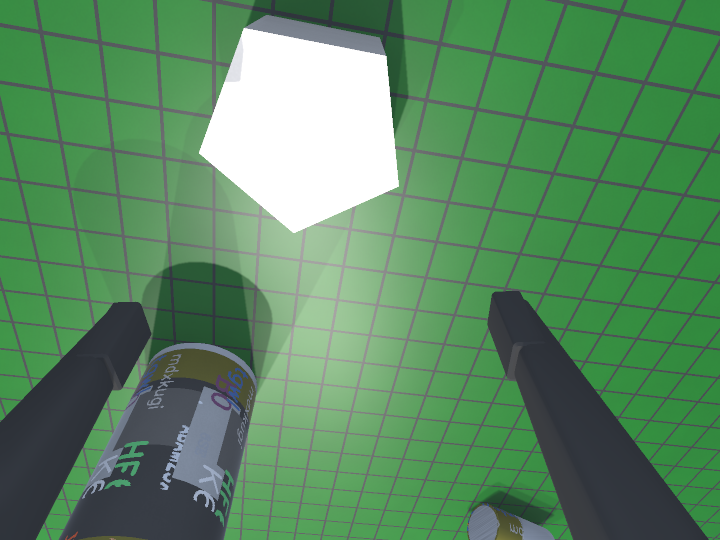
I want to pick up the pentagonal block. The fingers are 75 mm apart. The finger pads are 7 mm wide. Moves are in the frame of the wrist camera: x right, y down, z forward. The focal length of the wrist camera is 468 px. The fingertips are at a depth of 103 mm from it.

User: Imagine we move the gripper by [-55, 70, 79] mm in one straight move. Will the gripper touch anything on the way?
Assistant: No.
